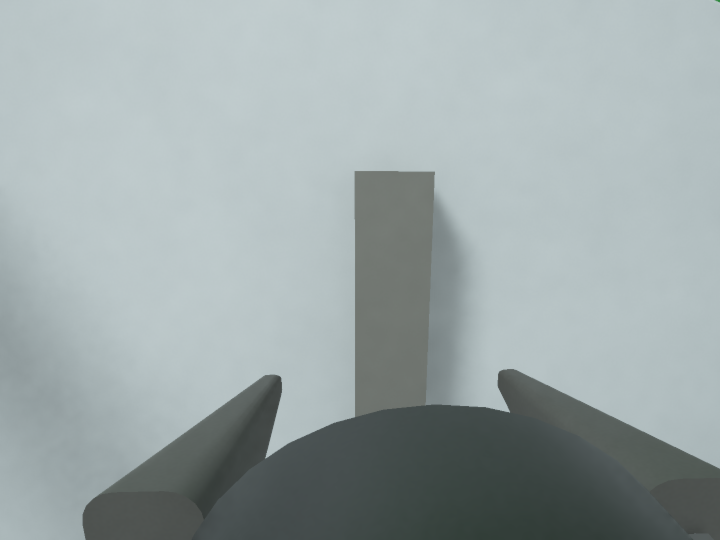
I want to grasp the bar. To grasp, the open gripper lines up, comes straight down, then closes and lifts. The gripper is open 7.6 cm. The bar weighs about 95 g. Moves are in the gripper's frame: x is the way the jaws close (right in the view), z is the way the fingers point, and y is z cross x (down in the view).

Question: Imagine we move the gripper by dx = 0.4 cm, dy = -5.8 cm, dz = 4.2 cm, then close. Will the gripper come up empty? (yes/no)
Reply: no

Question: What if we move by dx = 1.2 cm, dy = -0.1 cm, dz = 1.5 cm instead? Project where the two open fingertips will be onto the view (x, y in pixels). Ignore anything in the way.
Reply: (318, 362) and (516, 357)

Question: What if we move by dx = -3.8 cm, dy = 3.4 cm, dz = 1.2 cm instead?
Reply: (195, 451) and (387, 447)

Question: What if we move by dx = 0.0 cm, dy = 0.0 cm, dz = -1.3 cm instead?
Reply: (275, 403) and (510, 397)

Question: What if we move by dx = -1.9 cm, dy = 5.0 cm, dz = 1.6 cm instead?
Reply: (249, 477) and (432, 472)

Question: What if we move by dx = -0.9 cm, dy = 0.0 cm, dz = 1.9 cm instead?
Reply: (267, 361) and (459, 357)

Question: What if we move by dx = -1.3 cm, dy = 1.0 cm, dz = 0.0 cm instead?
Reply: (247, 411) and (460, 406)
